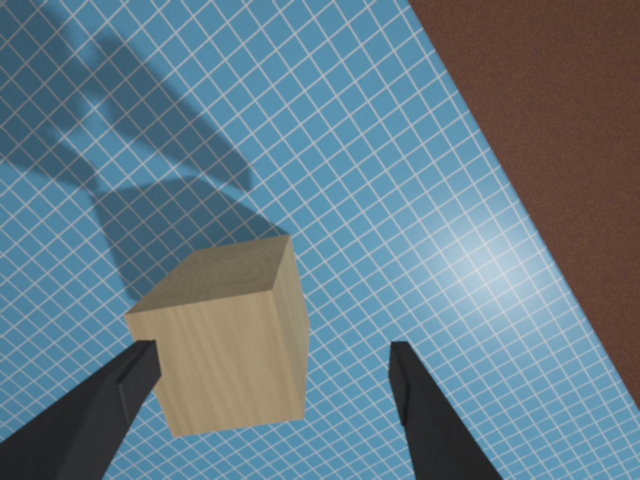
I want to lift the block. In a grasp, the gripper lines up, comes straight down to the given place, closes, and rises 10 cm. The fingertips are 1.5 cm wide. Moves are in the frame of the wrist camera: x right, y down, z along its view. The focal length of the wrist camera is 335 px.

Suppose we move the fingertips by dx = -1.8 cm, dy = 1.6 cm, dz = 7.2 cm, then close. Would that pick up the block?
No

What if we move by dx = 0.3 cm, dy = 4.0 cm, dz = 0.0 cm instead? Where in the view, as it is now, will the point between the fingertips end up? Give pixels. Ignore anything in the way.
[283, 472]
